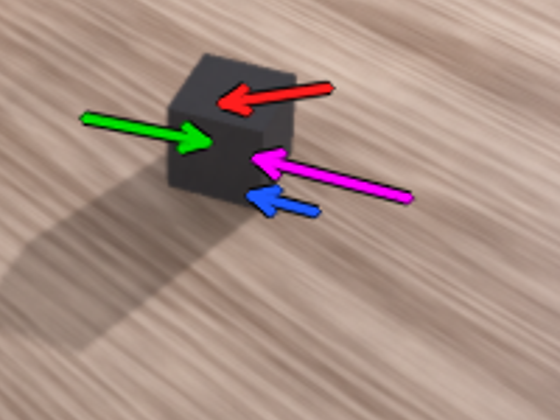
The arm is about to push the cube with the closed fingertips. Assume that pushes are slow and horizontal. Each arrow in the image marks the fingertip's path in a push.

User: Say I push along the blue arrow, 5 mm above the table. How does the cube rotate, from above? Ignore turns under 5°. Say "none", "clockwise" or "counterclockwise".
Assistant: clockwise
